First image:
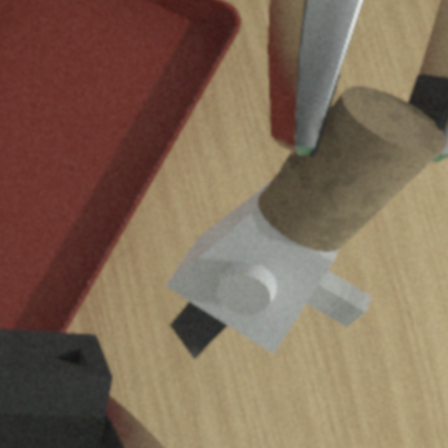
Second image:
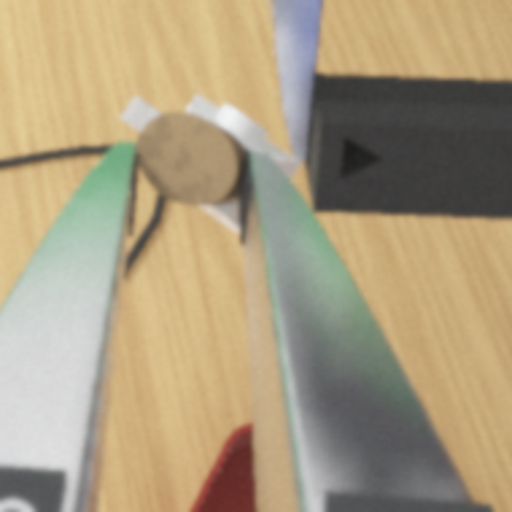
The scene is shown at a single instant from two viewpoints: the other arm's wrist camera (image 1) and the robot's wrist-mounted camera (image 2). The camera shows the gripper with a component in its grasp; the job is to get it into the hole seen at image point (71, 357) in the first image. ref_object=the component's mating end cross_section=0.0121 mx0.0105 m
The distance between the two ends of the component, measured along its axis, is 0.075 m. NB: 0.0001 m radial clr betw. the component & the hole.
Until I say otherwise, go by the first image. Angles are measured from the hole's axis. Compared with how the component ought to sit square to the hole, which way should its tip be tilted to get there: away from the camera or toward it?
Toward it
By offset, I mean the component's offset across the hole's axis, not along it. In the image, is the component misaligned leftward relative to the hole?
No
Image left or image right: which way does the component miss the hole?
Image right
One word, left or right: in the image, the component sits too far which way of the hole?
right
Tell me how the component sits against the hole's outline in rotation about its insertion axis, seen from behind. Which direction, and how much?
Clockwise, 29 degrees
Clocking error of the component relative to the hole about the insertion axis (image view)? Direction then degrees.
CW 29 deg
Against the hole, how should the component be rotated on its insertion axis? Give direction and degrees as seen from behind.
Anticlockwise 29°
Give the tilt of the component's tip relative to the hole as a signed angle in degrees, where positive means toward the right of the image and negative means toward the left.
-18°
